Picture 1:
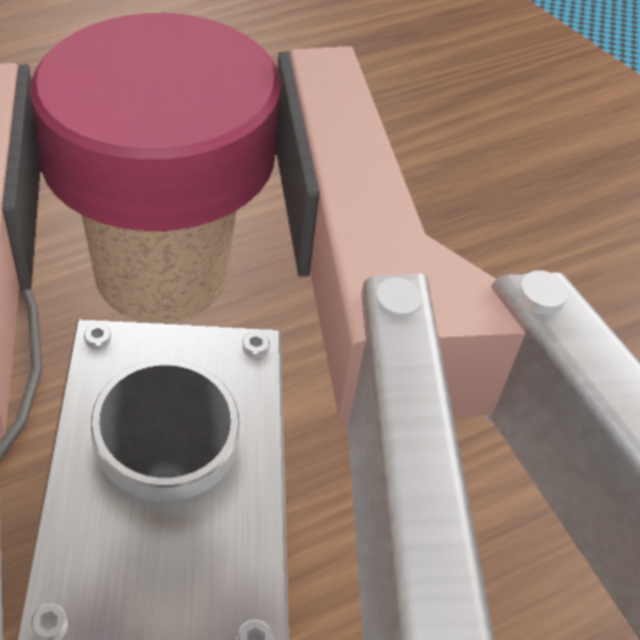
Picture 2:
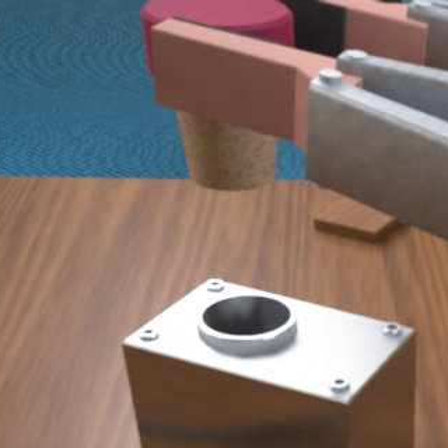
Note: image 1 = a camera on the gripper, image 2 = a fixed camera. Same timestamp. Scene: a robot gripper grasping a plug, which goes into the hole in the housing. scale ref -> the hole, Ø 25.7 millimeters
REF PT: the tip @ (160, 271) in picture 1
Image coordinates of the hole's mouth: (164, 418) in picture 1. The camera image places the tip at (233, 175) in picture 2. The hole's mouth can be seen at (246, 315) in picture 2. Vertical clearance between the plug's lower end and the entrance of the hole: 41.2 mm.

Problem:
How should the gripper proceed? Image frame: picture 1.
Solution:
It's lined up and straight, so slide it straight in.
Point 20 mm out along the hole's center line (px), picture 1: (163, 352)
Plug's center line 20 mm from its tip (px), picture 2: (225, 96)
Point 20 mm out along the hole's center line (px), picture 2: (240, 250)
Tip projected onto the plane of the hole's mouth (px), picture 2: (246, 314)
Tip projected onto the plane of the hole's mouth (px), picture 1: (165, 418)
